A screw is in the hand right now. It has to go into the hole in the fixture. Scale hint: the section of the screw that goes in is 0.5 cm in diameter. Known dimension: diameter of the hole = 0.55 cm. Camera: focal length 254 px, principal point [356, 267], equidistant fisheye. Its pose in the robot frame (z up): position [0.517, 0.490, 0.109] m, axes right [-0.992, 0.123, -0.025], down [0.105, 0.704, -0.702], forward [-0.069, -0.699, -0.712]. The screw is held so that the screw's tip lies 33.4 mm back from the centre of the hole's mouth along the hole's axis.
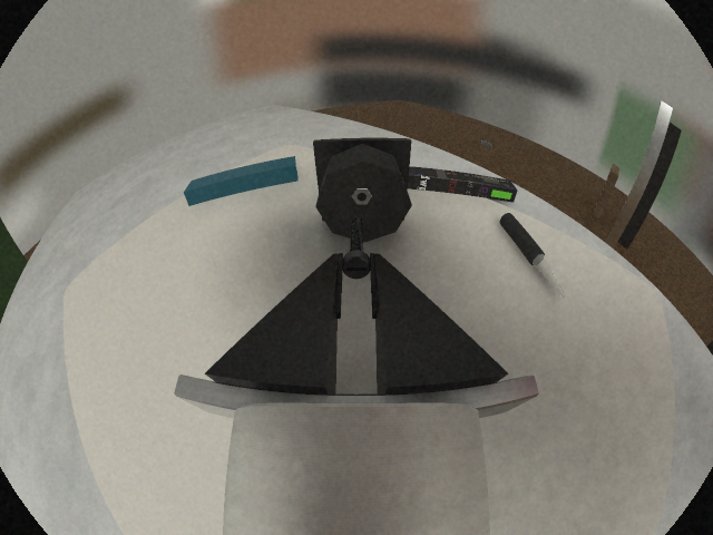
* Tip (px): [357, 221]
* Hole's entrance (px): [361, 197]
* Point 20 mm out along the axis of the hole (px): [362, 216]
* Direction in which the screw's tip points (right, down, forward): [0.01, -0.61, 0.79]
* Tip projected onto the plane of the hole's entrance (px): [357, 187]
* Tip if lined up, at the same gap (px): [363, 233]
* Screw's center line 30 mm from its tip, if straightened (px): [357, 270]

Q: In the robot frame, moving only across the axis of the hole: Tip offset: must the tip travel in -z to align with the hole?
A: Yes

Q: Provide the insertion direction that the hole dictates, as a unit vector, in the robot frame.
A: [-0.12, -0.99, 0.00]

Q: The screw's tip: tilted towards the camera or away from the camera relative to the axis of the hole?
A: Away

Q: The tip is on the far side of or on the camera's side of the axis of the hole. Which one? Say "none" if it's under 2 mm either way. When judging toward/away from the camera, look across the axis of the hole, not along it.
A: Camera's side

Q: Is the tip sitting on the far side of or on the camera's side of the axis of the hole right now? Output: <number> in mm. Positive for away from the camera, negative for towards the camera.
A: -6
